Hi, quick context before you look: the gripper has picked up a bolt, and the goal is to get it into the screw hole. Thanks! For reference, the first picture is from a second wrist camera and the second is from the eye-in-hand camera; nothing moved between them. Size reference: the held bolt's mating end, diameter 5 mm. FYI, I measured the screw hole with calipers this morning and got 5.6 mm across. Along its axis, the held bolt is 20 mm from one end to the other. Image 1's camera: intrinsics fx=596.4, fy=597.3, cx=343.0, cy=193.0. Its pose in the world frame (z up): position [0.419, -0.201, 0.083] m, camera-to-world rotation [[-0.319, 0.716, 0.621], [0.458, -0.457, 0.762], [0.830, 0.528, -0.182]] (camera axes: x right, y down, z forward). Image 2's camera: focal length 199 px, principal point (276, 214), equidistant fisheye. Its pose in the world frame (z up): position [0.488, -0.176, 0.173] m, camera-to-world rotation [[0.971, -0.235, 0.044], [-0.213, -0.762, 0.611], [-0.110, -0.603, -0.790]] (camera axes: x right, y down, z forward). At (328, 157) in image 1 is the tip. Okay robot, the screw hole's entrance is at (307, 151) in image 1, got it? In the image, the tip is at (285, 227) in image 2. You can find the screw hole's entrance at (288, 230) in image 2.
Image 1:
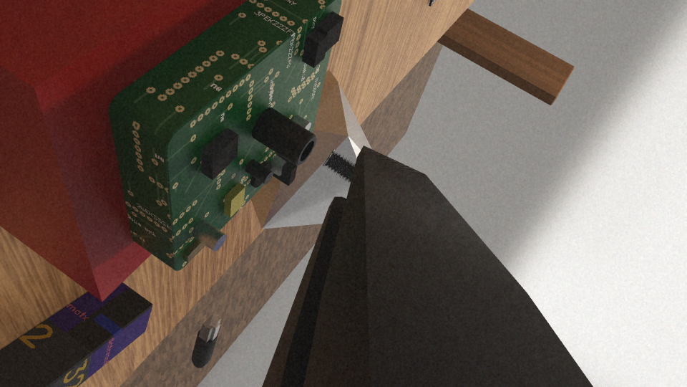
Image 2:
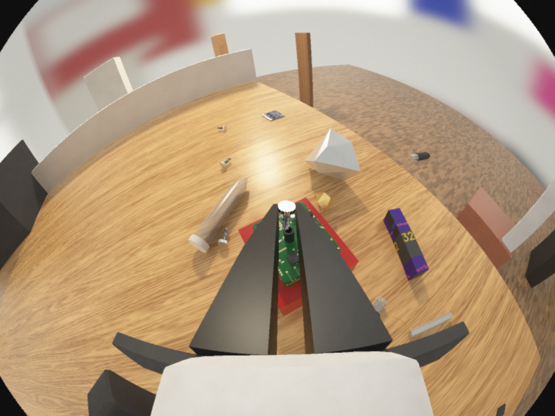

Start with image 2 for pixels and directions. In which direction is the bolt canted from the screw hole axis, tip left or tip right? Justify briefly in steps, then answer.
Tip at (285, 227)
20 mm back along its center line: (286, 206)
If it were straight, that would be at (283, 211)
The difference has a component of 4.3 px right
At about 1.51 px/mm, that's 4.3 / 1.51 = 2.8 mm
Its rear end leans asin(2.8 / 20) = 8° that way, so its tip points left
Answer: Left
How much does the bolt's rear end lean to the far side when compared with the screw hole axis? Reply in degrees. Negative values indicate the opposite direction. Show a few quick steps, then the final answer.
Tip at (285, 227)
20 mm back along its center line: (286, 206)
If it were straight, that would be at (283, 211)
The difference has a component of 4.6 px to the far side
At about 1.18 px/mm, that's 4.6 / 1.18 = 3.9 mm
Its rear end leans asin(3.9 / 20) = 11° that way, so its tip points to the near side
Answer: 11
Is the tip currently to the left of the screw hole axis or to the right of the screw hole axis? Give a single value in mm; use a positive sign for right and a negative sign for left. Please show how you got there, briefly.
Tip at (285, 227), screw hole at (288, 230)
Gap along the axis ≈ 5.6 mm
Pushed straight in, it lands at (285, 231)
Its miss has a component of 2.9 px left
Scale that way ≈ 1.32 px/mm
Offset = 2.9 / 1.32 = 2.2 mm
Answer: -2.2
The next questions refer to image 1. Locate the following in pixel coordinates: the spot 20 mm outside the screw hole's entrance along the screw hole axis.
(379, 196)
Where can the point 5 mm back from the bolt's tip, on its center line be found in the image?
(346, 169)
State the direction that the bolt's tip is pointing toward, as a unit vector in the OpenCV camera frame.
[-0.83, -0.55, -0.06]
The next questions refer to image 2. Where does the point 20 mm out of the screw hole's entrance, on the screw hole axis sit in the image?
(286, 214)
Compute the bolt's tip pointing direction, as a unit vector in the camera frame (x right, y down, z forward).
[-0.02, 0.76, 0.66]
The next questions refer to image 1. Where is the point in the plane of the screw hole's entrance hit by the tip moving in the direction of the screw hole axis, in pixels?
(308, 144)
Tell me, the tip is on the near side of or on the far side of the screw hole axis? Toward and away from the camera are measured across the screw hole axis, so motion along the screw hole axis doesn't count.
Near side
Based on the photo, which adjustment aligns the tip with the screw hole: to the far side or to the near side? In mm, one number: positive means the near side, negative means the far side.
-2.2
